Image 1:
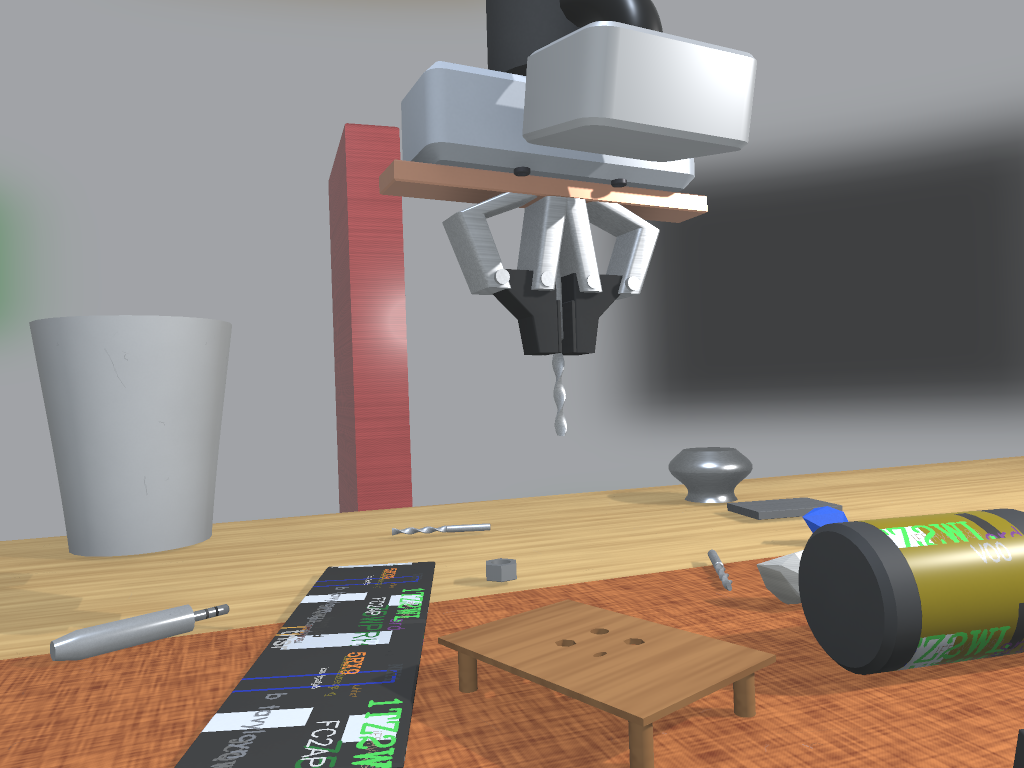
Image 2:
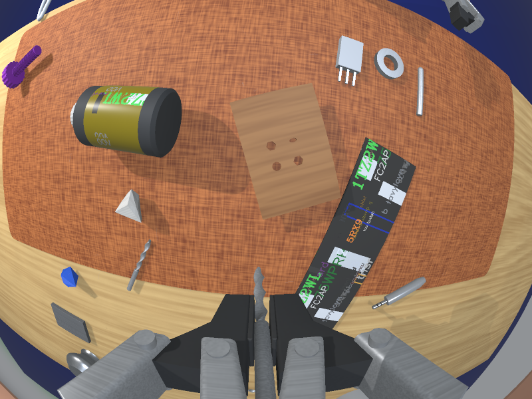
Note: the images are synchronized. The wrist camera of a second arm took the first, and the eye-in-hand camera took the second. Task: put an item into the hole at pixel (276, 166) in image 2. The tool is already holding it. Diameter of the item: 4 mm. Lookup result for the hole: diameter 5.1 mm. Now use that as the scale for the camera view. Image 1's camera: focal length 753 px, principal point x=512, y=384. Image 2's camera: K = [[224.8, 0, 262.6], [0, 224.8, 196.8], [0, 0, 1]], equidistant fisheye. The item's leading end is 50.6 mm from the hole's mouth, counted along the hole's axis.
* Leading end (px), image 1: x=561, y=435
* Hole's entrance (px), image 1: x=599, y=631
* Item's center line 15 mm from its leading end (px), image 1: x=559, y=388
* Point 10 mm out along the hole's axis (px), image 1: x=598, y=594
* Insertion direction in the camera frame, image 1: [0.04, 1.00, -0.01]
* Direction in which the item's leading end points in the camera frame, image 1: [0.04, 1.00, 0.02]
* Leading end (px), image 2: x=258, y=271
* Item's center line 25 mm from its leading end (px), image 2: x=260, y=311
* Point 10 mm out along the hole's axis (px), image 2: x=278, y=167
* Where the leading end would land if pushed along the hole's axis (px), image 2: x=258, y=228
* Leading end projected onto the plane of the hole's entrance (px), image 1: x=567, y=594
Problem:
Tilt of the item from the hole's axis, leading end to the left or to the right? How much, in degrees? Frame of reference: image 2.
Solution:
0.9° left
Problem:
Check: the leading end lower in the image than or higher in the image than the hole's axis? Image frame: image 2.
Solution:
Lower
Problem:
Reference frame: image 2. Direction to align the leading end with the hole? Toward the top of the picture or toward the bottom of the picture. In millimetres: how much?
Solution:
36.8 mm up
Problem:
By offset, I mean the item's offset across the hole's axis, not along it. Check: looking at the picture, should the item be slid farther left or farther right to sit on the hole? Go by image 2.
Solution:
Farther right
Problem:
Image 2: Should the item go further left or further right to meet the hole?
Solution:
right
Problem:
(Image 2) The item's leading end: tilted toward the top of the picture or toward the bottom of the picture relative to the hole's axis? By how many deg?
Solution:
1.1° down
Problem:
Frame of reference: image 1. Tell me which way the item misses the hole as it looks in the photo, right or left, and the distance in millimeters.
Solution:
Left, 9.1 millimeters
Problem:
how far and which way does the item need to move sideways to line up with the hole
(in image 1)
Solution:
9.1 mm right
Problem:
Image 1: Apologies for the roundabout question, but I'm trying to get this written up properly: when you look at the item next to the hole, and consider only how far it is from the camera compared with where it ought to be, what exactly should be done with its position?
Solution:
Move it closer to the camera
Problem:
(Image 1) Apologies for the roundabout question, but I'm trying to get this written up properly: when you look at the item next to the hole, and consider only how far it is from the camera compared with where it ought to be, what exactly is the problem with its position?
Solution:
It's too far from the camera
